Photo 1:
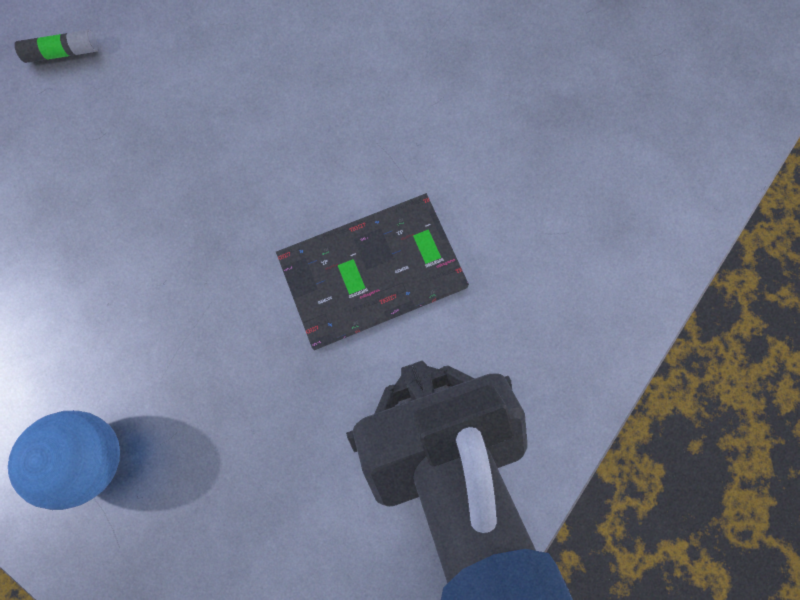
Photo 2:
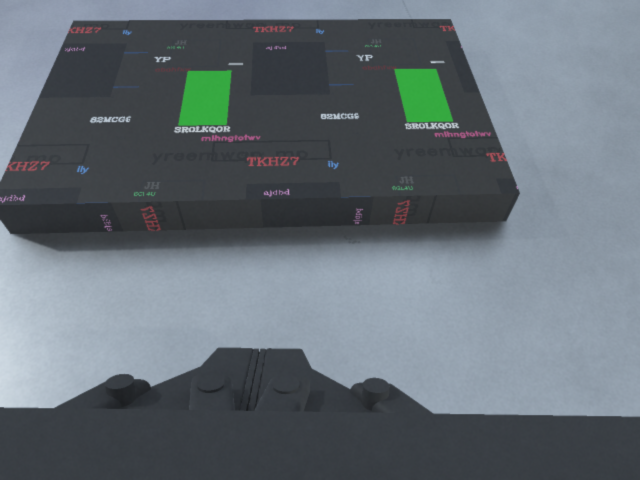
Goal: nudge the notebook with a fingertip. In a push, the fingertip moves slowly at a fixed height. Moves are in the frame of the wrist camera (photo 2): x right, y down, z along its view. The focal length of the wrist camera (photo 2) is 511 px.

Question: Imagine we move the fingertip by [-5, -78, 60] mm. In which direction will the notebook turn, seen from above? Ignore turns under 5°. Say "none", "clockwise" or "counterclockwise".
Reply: none

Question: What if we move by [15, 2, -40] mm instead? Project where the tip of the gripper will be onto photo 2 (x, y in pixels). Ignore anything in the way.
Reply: [339, 468]
